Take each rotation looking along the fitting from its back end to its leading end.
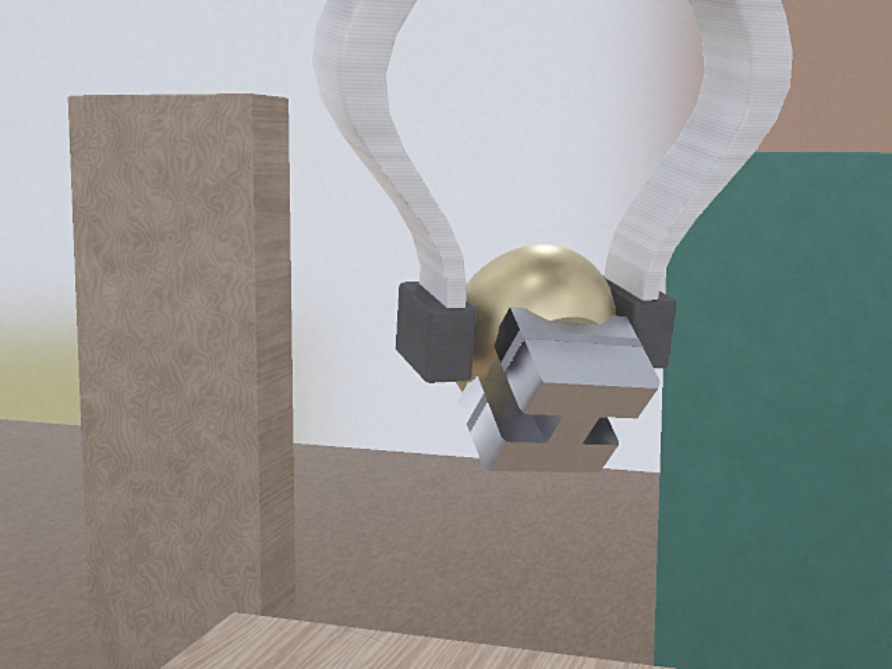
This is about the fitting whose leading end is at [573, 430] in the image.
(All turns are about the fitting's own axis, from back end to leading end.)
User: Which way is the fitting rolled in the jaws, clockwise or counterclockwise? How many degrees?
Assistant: Counterclockwise, 9°
